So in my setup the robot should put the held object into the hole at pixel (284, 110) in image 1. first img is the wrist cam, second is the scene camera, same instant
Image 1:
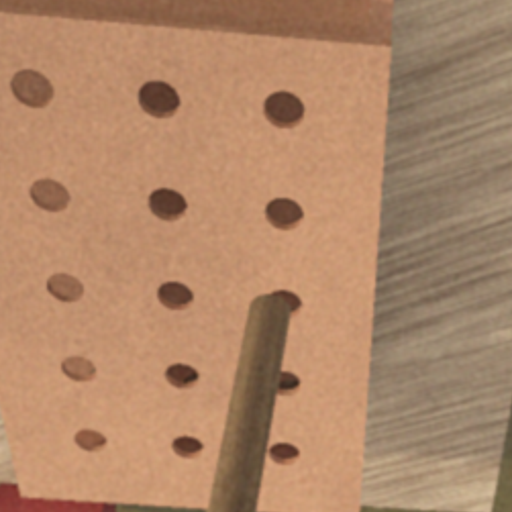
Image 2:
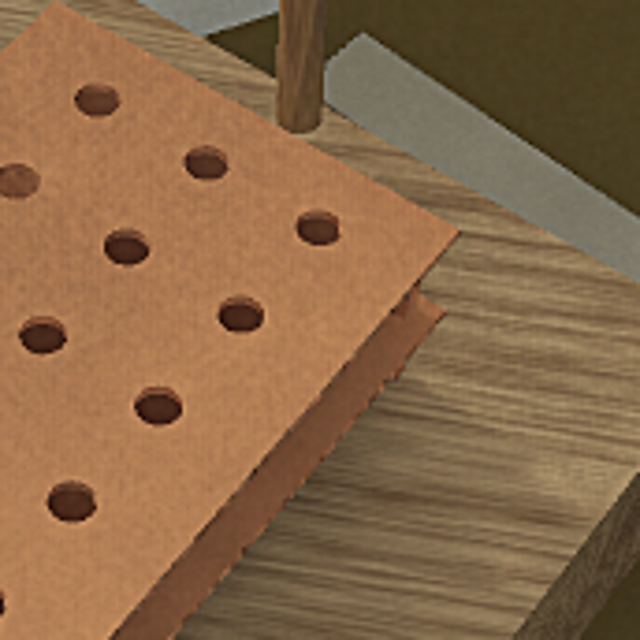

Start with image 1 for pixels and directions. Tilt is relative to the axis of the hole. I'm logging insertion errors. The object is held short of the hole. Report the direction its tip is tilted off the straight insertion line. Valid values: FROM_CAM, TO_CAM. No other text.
TO_CAM

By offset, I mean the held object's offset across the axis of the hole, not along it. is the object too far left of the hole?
no

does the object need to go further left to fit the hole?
yes

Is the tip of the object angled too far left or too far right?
Too far right

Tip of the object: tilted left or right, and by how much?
Right by 2°

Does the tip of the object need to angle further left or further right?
Further left

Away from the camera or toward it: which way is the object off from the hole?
away
